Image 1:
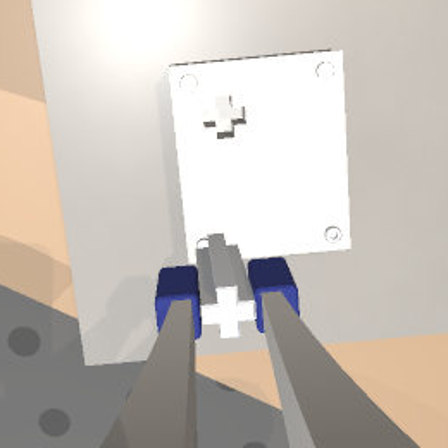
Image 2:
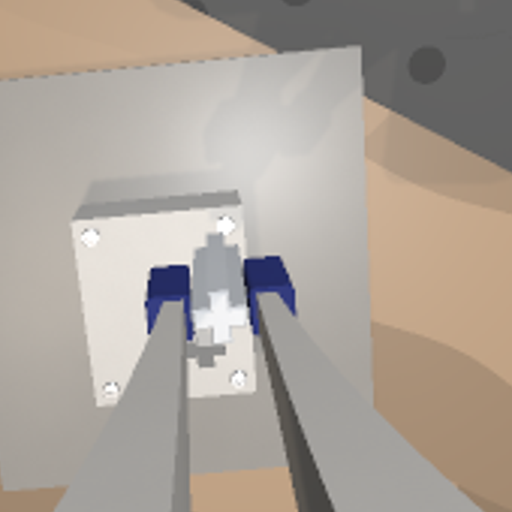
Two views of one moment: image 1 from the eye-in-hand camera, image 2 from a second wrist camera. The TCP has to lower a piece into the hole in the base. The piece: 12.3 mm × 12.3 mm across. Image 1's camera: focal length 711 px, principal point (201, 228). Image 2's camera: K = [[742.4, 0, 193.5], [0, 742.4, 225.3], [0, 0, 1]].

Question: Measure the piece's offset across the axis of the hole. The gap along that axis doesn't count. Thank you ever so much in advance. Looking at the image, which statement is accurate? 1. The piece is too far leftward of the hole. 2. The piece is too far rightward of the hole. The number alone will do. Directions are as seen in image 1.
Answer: 1
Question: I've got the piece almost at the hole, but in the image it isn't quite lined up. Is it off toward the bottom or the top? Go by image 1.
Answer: bottom
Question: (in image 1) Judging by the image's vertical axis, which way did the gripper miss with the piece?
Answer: Down
